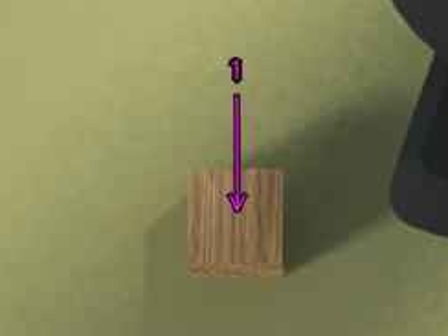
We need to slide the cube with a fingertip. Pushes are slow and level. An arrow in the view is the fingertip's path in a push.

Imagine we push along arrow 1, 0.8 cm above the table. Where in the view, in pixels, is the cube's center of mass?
(236, 224)

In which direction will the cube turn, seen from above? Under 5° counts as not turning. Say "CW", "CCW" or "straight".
straight
